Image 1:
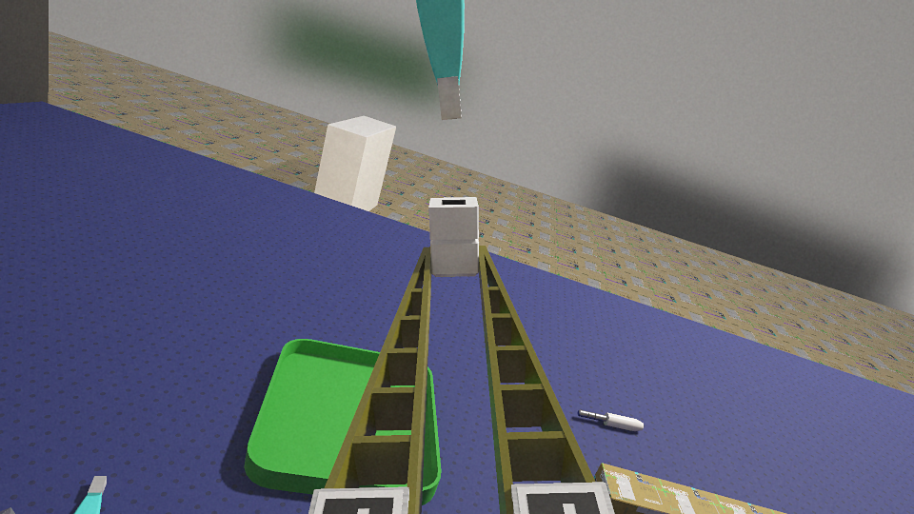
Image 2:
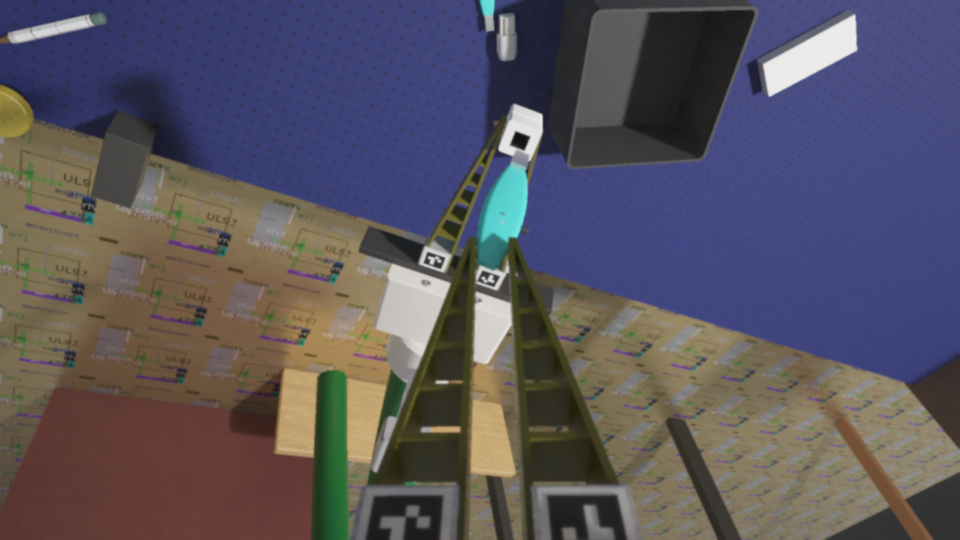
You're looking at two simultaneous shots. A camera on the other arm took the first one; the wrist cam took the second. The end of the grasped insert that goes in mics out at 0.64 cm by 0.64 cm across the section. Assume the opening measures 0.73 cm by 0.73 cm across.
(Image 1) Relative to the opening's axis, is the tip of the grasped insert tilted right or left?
Right
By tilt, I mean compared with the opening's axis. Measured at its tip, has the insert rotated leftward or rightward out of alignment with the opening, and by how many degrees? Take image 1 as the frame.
Rightward, 4°
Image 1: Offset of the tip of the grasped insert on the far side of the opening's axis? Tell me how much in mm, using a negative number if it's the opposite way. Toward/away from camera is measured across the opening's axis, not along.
+3
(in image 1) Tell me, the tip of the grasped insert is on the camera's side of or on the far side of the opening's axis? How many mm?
Far side, 3 mm
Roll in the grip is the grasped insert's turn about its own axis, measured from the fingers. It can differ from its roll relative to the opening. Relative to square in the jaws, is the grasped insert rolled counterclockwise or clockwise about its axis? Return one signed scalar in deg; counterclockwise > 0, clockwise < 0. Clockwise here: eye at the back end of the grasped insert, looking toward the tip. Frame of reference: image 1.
-21
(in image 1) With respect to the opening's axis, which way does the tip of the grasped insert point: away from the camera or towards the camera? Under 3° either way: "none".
Away
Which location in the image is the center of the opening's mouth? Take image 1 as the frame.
(453, 202)
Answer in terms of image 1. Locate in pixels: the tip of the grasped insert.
(451, 118)
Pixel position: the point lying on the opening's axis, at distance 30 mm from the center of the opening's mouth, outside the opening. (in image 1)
(451, 108)
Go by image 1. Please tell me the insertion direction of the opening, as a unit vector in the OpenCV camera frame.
[0.02, 0.95, 0.30]
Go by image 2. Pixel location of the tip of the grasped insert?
(520, 158)
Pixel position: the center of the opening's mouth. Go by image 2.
(520, 141)
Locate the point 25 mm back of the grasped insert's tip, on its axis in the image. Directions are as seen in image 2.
(511, 185)
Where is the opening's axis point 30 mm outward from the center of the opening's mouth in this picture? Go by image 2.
(517, 167)
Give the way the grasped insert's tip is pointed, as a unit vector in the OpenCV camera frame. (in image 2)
[0.19, -0.58, 0.79]
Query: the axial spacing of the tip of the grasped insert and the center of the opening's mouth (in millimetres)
27 mm
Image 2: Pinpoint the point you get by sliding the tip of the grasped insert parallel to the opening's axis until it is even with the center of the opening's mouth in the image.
(522, 134)
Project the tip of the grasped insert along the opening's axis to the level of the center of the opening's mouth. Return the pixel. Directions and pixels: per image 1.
(453, 200)
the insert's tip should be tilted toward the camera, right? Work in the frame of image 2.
no
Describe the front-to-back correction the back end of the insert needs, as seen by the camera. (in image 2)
Leaning toward the camera
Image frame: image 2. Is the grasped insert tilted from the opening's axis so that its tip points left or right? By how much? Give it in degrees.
Right, 5°
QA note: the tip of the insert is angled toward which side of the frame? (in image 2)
Right
